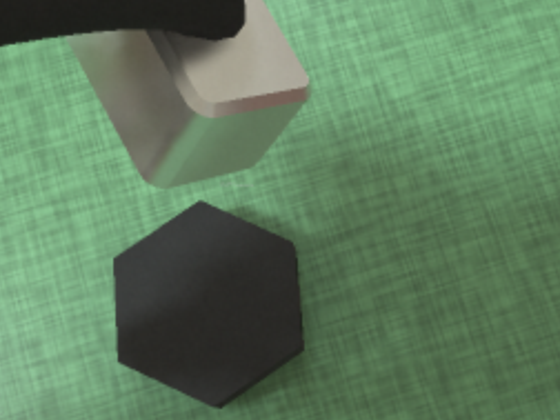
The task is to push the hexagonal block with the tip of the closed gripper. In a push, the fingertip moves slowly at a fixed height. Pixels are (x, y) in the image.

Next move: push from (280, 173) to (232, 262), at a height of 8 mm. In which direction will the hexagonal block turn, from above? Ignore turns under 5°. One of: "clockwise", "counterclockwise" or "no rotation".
no rotation
